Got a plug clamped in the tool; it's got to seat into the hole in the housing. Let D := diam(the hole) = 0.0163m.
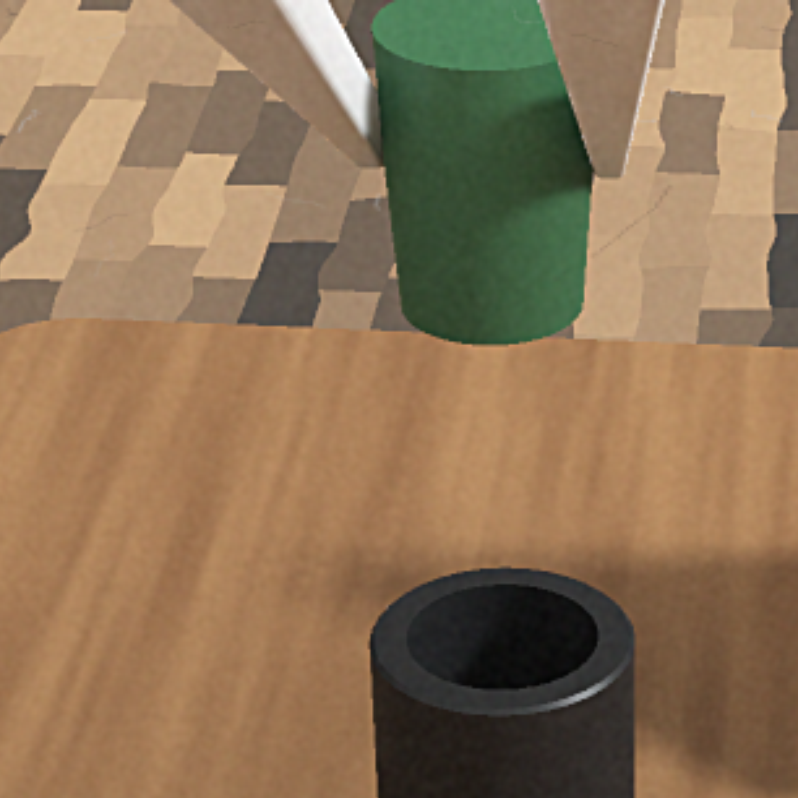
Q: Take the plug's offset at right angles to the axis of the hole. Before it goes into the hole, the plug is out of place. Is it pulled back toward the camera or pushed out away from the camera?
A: Pulled back
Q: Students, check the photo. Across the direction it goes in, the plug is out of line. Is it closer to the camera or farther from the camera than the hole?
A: Closer
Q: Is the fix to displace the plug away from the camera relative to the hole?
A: Yes
